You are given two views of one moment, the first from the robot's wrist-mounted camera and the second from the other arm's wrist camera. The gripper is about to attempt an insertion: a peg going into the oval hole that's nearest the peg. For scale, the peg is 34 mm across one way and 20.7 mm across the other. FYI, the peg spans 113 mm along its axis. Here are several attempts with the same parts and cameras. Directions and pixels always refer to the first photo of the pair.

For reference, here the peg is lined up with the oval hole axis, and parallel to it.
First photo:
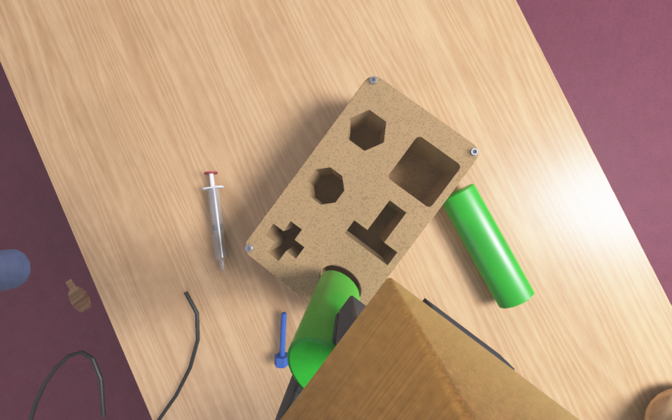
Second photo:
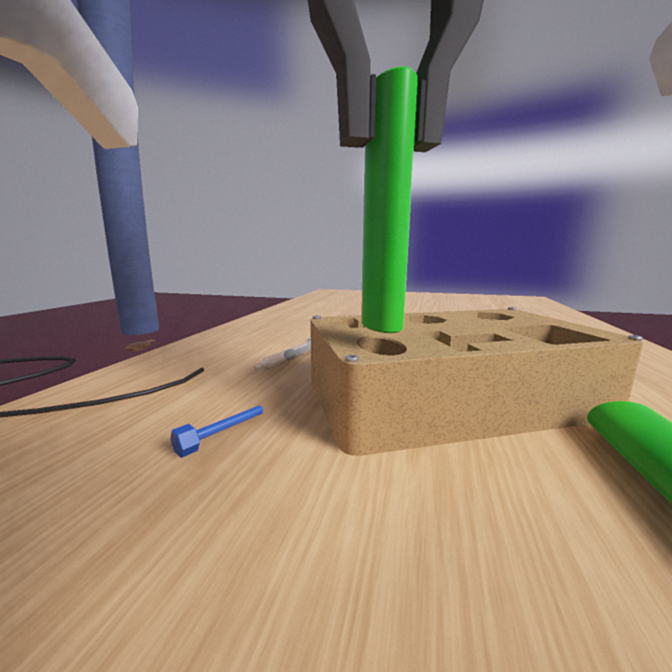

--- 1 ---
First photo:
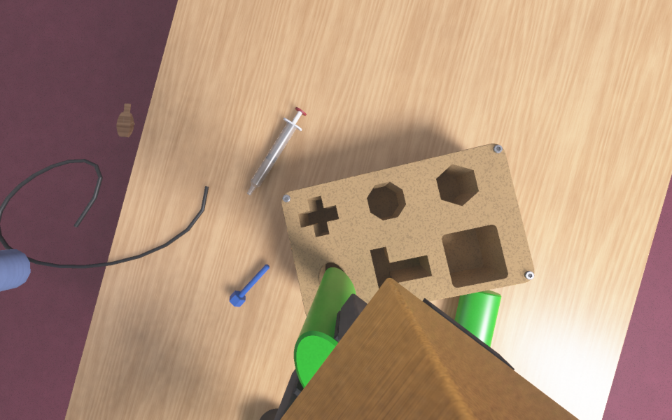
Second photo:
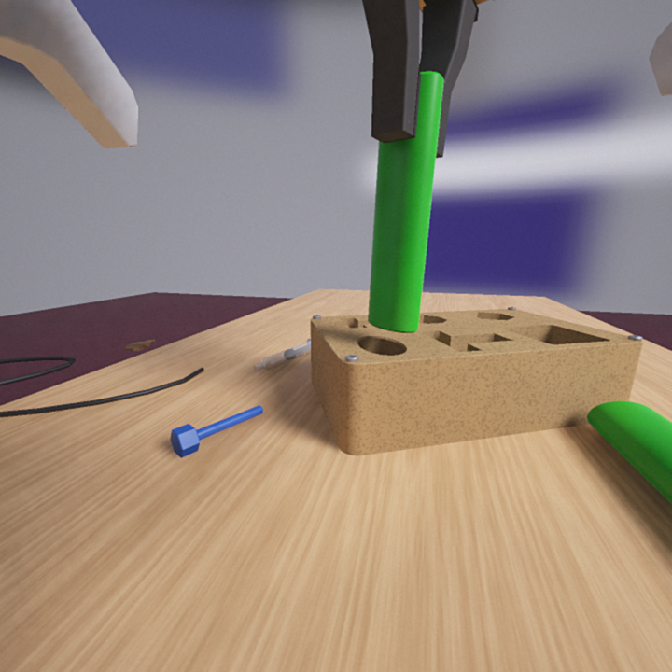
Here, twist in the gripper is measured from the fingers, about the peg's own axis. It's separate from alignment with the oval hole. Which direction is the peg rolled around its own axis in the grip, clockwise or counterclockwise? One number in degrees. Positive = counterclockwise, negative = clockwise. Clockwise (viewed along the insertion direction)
-22
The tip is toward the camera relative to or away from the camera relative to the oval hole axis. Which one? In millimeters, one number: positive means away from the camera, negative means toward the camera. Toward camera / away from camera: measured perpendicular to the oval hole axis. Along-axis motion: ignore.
-2.9
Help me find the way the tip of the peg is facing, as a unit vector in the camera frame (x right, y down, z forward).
[0.05, 0.02, 1.00]

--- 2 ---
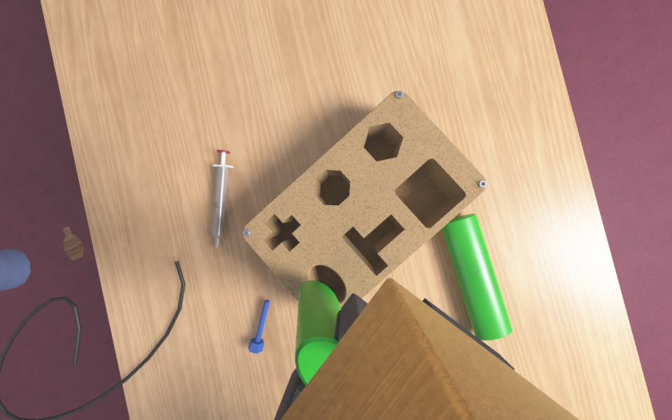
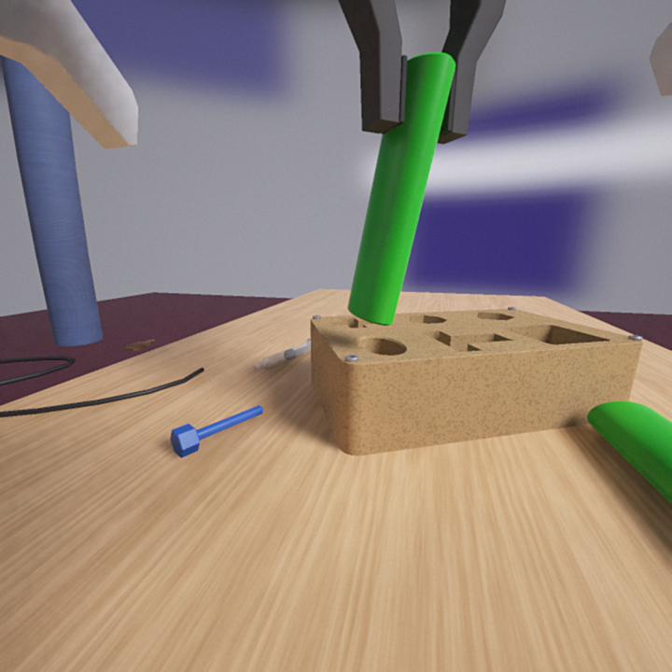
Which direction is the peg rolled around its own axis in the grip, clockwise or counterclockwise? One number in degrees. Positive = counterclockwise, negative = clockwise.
0
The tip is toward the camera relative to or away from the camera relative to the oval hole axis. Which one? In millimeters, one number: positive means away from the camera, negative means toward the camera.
+6.8
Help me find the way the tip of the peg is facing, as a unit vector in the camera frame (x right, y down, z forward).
[-0.12, 0.08, 0.99]

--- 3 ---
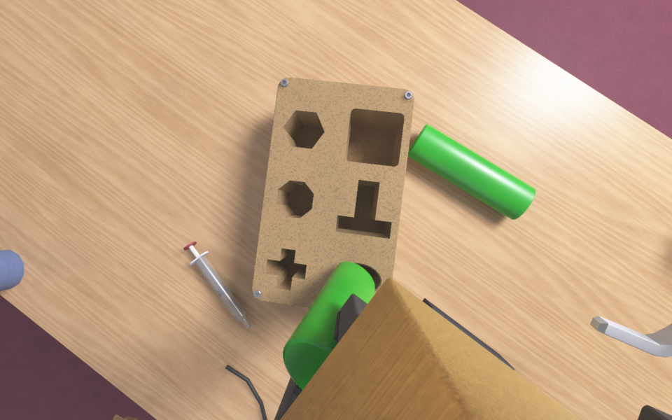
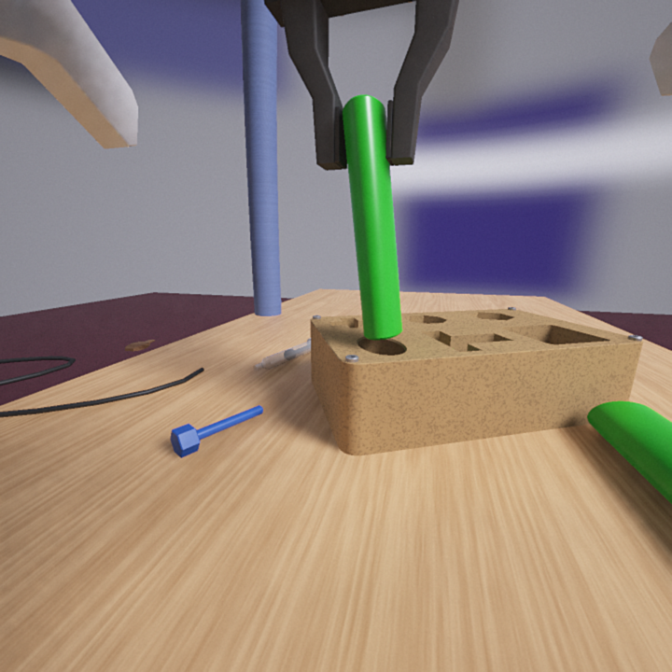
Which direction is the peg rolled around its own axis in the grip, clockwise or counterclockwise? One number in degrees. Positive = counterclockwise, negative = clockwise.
0
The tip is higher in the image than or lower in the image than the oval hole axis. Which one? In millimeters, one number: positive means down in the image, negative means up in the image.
-2.1
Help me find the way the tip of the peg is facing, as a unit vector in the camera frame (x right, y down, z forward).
[0.18, -0.05, 0.98]
